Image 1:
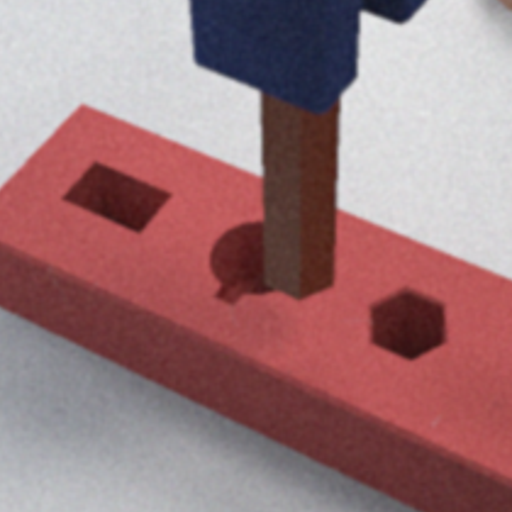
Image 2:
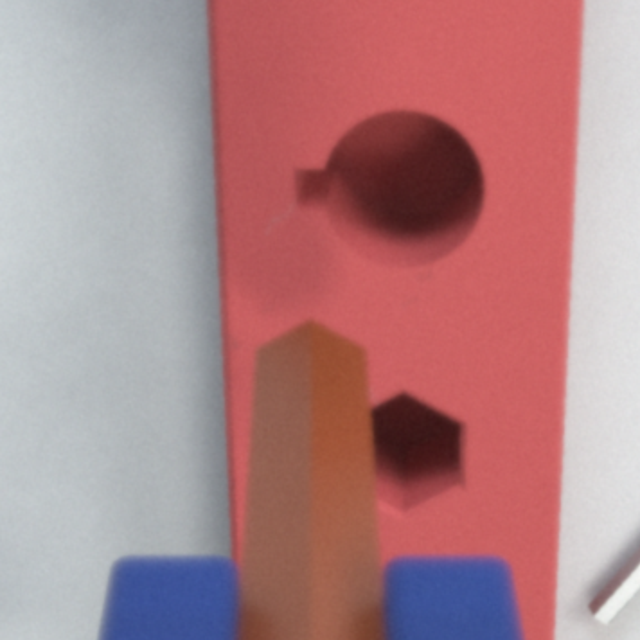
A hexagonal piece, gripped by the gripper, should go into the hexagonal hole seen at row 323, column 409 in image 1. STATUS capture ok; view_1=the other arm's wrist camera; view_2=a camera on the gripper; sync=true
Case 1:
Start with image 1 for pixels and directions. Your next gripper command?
Tilt the hexagonal piece's tail end 2.5° left and 3.9° closer to the camera, pivoting on its tip. Shift the hexagonal piece 1.51 cm right. Then slide it straight in.
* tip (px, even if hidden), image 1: (300, 273)
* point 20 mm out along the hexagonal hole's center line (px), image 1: (413, 234)
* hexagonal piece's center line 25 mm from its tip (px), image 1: (300, 133)
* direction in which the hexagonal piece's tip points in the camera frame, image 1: [-0.03, 0.65, 0.76]
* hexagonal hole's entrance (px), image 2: (402, 455)
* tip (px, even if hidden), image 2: (311, 375)
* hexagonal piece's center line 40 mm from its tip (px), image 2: (311, 621)
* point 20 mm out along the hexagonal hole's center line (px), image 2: (392, 560)
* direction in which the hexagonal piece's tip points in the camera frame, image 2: [0.00, -0.47, 0.88]
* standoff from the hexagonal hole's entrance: 1.19 cm
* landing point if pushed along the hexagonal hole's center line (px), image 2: (321, 322)
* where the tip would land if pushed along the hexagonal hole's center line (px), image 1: (303, 324)
